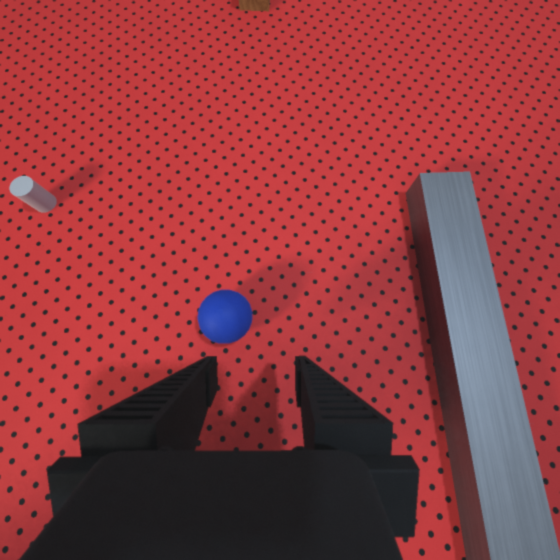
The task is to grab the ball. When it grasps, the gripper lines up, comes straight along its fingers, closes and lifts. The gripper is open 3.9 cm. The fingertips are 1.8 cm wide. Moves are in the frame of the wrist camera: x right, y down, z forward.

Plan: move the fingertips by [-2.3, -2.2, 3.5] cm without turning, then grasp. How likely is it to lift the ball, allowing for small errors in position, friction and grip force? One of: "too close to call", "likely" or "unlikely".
too close to call
